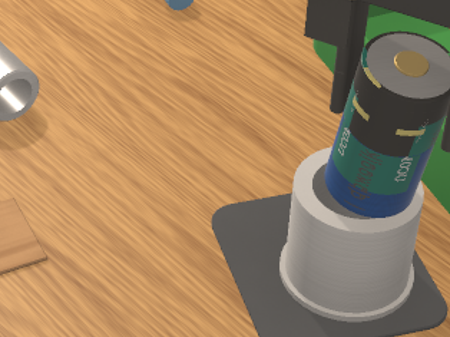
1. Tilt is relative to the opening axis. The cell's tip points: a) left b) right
a
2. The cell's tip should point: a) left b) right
b
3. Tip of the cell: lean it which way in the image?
Right
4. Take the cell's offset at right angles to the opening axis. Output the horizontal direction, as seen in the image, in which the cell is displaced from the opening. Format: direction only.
right
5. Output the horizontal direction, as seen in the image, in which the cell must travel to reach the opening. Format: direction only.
left
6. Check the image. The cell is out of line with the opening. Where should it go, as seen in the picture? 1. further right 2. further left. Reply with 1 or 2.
2
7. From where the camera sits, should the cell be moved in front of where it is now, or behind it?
behind
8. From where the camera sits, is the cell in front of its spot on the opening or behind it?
in front
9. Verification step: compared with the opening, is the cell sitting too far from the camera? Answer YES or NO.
NO
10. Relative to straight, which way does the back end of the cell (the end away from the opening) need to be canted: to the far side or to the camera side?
Far side
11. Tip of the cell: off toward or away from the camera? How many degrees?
Away, 7°
